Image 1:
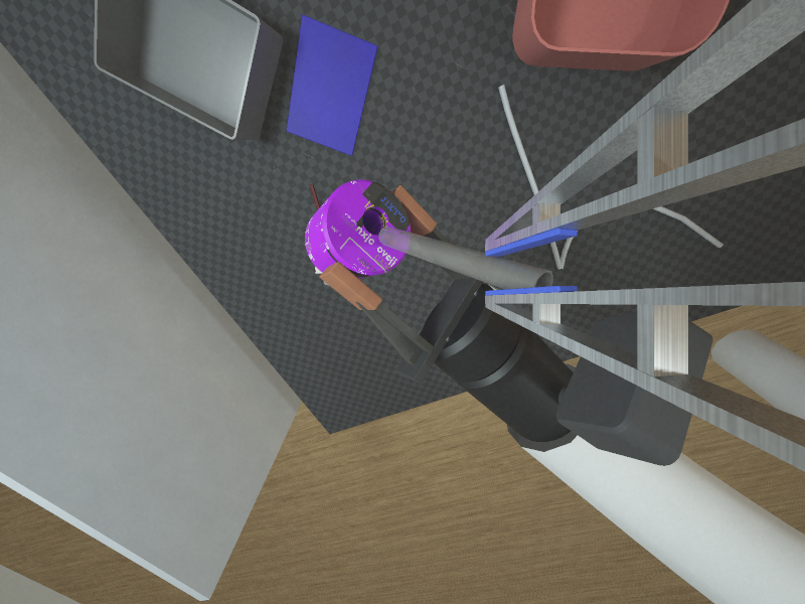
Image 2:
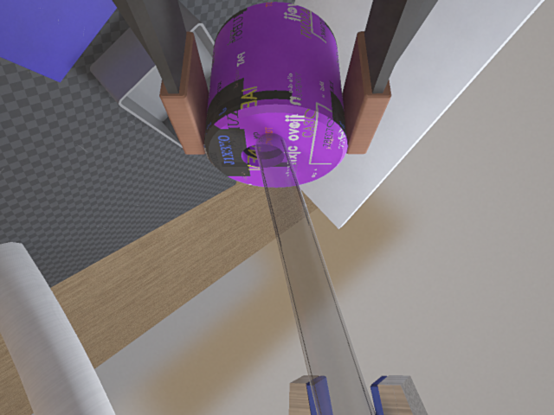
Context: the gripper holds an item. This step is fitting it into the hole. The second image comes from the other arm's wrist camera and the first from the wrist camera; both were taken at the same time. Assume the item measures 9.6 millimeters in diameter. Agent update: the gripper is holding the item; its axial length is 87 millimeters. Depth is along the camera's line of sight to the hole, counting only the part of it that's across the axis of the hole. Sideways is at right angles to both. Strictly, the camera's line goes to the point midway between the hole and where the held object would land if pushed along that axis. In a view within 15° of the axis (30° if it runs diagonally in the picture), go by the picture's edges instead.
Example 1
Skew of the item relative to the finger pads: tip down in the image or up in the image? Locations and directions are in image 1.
Up

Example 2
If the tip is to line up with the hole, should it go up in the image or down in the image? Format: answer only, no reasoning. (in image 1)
Up

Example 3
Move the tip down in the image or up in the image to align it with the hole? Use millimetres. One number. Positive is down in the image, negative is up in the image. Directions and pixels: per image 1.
-9.1

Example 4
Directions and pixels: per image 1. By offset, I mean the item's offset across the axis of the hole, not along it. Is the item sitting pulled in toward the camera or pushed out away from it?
Pushed out away from the camera, 0.7 mm.

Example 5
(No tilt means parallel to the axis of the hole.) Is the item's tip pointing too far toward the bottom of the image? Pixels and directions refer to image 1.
No

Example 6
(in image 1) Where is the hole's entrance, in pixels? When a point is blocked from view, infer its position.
(375, 220)

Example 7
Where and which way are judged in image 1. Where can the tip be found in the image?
(386, 236)

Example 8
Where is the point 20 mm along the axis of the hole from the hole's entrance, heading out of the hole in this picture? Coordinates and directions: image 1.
(393, 210)

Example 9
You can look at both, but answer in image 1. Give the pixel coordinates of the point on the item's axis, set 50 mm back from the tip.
(454, 257)

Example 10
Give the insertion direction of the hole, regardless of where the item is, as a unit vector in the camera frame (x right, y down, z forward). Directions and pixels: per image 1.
[-0.48, 0.00, 0.88]

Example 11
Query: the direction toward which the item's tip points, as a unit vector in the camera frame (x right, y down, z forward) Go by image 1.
[-0.56, -0.33, 0.76]

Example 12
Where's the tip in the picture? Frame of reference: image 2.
(270, 146)

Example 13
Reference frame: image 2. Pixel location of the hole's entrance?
(262, 156)

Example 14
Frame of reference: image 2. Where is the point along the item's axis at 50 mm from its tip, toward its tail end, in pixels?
(308, 283)

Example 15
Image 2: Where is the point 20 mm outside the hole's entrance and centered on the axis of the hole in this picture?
(262, 210)

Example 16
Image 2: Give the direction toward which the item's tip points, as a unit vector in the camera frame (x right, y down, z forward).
[-0.18, -0.72, 0.67]

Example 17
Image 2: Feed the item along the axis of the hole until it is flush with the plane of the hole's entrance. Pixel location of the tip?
(270, 141)

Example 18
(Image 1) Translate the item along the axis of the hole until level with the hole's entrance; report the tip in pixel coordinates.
(385, 236)

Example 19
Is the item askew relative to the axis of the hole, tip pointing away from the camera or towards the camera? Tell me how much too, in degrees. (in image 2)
Away, 19 degrees

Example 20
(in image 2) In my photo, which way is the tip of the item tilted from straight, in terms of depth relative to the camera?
Away from the camera
